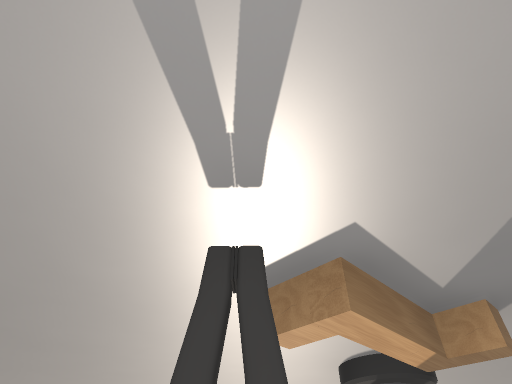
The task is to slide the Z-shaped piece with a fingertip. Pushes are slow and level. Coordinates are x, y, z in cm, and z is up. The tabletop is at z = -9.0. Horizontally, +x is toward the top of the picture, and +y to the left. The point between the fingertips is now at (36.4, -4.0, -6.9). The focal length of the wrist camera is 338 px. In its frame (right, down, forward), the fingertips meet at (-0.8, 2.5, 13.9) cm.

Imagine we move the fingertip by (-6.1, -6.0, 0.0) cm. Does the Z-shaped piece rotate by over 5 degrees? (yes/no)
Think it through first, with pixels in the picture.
The push goes from (236, 254) to (350, 312).
In the picture, it goes mostly right.
The center of mass is at (390, 323). Projected to the push's height, it's at (393, 334).
The push's line passes through the center of mass.
Pushing right, through the center of mass, slides it with almost no turn.
Answer: no
